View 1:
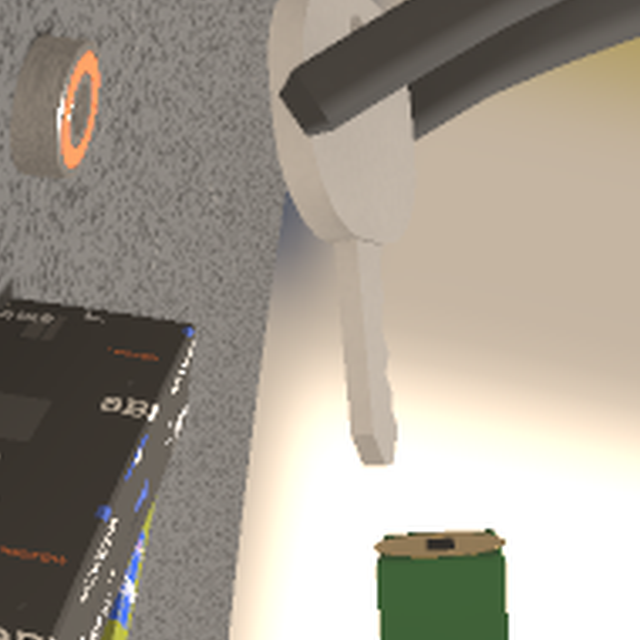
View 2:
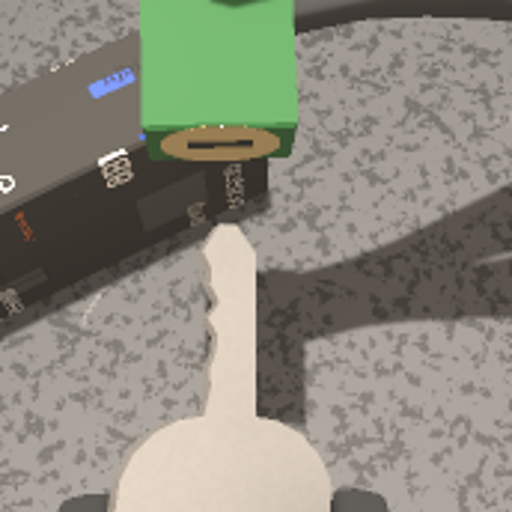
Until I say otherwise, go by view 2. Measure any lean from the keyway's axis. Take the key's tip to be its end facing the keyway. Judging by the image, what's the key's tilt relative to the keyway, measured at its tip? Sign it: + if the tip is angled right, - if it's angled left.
2°

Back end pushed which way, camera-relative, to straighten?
Toward the camera.

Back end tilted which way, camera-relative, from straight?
Away from the camera.

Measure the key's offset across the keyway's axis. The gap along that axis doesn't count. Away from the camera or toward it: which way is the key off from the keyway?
away
